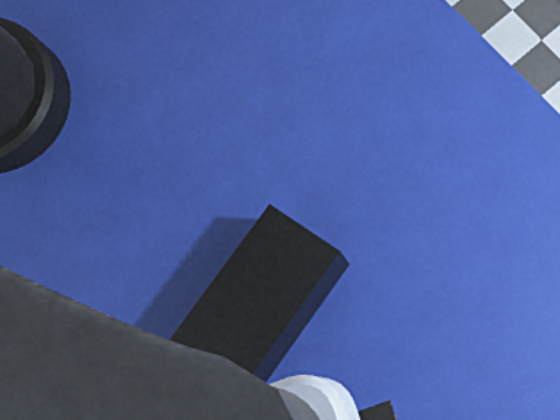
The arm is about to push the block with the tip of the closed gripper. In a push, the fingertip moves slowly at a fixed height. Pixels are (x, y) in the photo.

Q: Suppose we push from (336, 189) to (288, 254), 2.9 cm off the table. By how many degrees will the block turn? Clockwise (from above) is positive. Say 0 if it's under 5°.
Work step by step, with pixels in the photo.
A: In the photo, it goes mostly down.
The center of mass is at (261, 304). Projected to the push's height, it's at (255, 300).
The push's line passes through the center of mass.
Pushing down, through the center of mass, slides it with almost no turn.
Answer: 0
